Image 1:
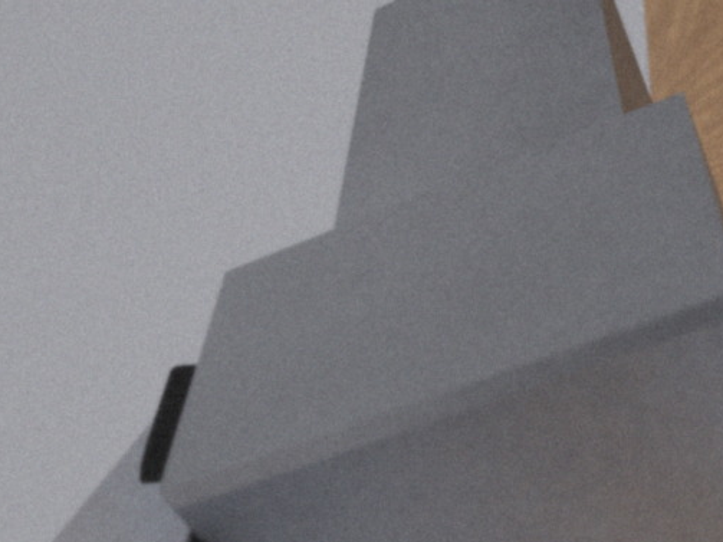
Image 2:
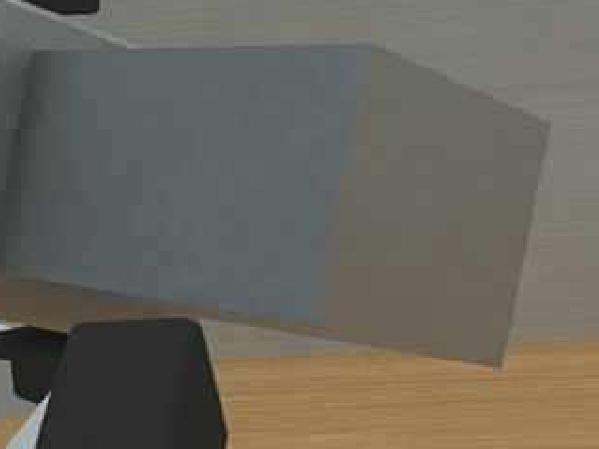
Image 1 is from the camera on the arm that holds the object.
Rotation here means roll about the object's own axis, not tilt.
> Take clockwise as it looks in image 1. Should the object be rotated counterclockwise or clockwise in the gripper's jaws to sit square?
Clockwise

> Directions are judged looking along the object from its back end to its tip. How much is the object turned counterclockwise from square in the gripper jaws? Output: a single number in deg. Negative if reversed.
20

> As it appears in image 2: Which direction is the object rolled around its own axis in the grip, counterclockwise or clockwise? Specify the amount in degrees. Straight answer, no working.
Clockwise, 20°

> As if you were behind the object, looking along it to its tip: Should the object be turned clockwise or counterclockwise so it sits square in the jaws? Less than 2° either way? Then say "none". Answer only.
Clockwise
